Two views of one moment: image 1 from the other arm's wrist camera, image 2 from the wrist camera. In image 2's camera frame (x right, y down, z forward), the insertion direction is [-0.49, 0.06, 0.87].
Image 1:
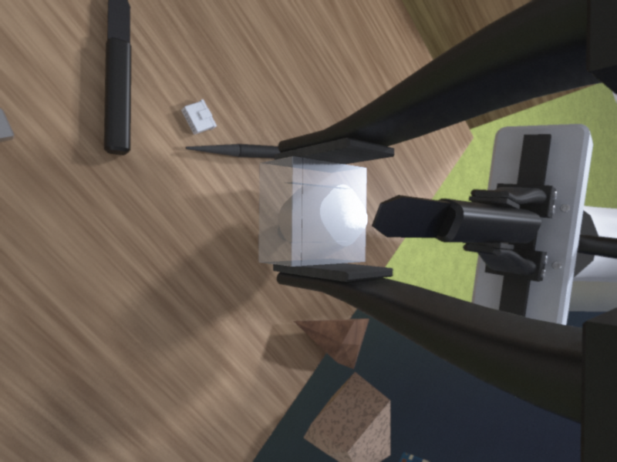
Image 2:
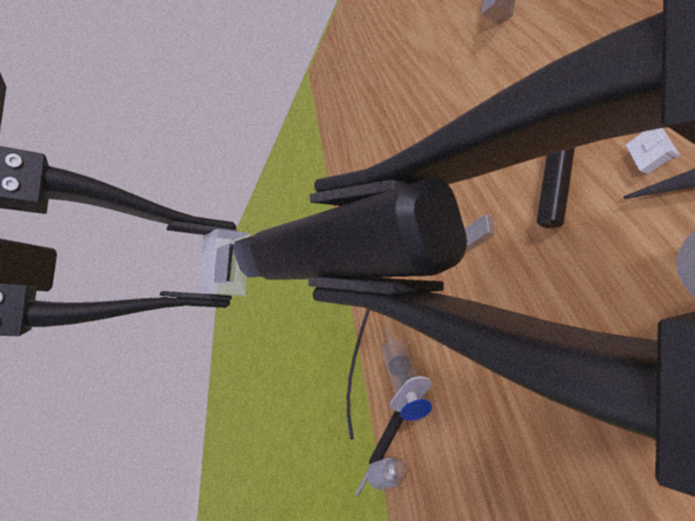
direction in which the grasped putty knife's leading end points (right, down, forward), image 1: [-0.75, -0.02, -0.66]

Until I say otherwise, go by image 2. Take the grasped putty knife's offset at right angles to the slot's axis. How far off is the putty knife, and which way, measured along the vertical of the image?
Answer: 0.7 mm toward the top
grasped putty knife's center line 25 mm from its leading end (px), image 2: (258, 255)
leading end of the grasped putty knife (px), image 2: (237, 259)

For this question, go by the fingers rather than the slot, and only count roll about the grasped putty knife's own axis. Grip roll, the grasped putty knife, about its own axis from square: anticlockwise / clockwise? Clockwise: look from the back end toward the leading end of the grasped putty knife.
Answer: anticlockwise
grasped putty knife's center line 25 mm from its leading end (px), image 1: (422, 218)
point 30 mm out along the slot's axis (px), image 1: (409, 218)
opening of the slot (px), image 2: (231, 262)
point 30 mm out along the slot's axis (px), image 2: (254, 257)
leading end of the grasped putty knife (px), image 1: (376, 215)
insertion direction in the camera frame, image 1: [-0.76, -0.01, -0.65]

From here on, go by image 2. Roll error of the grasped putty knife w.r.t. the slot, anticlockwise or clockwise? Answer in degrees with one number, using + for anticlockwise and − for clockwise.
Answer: 25.0

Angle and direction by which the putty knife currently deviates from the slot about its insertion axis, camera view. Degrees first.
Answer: 25.0° counterclockwise
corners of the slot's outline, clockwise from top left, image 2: (229, 243), (237, 244), (234, 281), (226, 281)
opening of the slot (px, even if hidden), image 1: (348, 215)
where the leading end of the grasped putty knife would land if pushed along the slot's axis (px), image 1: (350, 213)
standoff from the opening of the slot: 11.6 mm

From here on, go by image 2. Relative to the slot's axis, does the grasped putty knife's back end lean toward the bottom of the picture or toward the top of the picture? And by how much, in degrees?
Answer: 1.1 degrees down
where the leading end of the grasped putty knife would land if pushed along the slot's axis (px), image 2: (229, 261)
